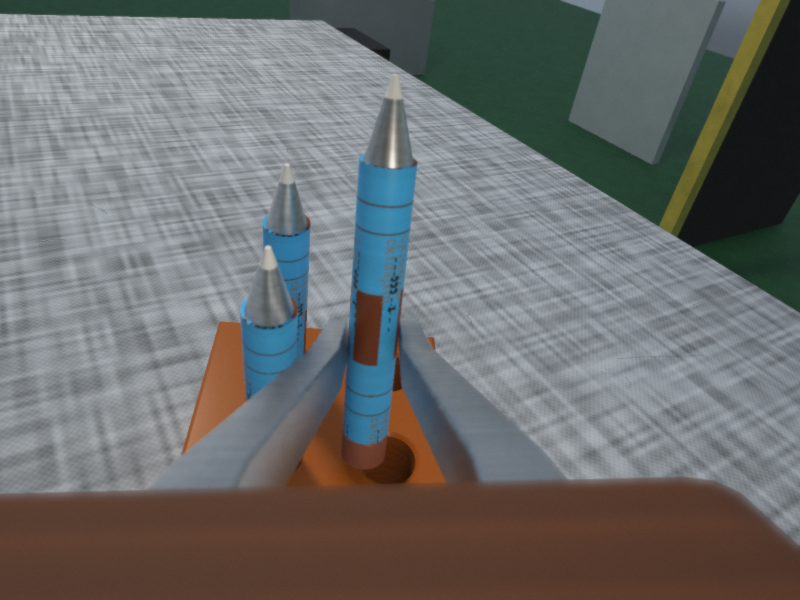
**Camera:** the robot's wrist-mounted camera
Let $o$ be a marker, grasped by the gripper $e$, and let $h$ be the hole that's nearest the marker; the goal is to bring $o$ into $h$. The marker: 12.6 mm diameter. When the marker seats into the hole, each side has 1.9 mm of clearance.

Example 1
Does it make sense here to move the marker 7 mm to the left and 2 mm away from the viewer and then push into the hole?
Not yet. That move goes the wrong way. Tilt the marker's rear end 3.8 degrees to the right and 11.9 degrees toward the viewer, pivoting on its leading end. Shift the marker 7 mm to the right and 2 mm away from the viewer. Then push it straight in.
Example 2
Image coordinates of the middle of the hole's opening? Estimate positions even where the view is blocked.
x=388, y=457
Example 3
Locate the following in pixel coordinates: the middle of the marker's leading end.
x=363, y=455
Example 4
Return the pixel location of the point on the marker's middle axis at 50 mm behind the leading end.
x=376, y=305
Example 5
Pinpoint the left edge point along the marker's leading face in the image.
x=345, y=452
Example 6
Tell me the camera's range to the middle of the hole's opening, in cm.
17.6 cm
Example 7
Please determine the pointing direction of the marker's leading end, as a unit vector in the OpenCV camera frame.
[-0.09, 0.87, 0.49]
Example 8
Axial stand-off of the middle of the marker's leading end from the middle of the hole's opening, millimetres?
2 mm
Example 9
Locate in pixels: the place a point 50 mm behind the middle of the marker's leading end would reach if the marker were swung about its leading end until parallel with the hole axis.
x=383, y=333
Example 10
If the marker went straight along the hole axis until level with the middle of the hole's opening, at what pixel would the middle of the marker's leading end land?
x=362, y=460
